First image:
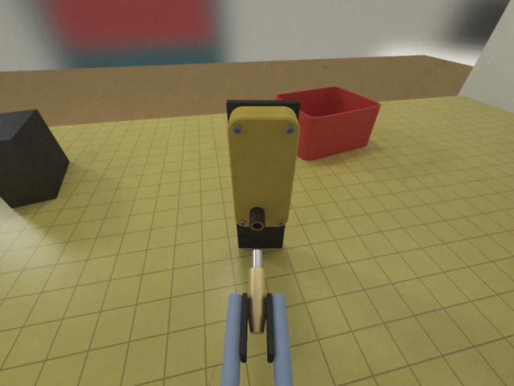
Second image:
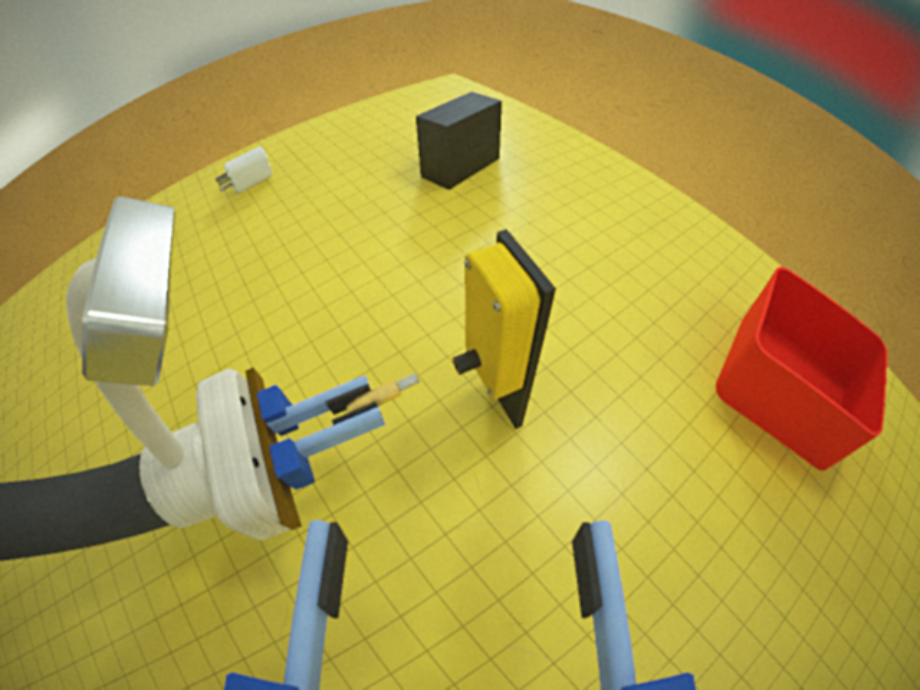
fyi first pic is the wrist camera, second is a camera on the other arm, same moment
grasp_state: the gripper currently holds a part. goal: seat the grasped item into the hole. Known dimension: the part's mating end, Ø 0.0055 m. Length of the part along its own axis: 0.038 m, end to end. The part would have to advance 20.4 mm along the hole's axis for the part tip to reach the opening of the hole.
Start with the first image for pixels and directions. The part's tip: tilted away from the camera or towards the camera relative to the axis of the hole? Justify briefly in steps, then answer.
If it were straight, the part would be seen about 55° from end-on
It's seen about 63° from end-on
Its rear end leans 63 - 55 = 8° away from the camera, so its tip points towards the camera
Final answer: Towards
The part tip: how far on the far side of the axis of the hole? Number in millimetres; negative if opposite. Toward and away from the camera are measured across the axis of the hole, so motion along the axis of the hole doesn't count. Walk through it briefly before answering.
The first image: tip at (257, 250), hole at (257, 226)
The second image: tip at (418, 377), hole at (456, 366)
Let g be the gap along the axis, d the offset away from the first image's camera, and s the offset to the right in the first image
s ≈ -0.1 mm
In the first image it looks 13.0 mm out along the axis: 0.75 g + 0.66 d = 13.0
In the second image it looks 19.4 mm out along the axis: 0.98 g + 0.18 d - 0.1 s = 19.4
Solving: g = 20.4 mm, d = -3.5 mm
Final answer: -3.5
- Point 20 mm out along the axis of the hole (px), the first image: (257, 253)
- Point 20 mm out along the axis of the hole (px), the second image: (419, 381)
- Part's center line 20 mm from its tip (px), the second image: (381, 395)
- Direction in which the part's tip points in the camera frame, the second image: [0.89, -0.43, 0.11]
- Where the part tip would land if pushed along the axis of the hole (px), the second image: (455, 362)
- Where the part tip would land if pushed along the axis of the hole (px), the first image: (257, 222)
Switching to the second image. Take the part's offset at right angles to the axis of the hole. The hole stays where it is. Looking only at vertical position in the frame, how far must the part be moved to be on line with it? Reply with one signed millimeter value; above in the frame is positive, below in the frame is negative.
-1.9 mm
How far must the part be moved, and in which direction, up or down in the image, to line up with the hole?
1.9 mm down
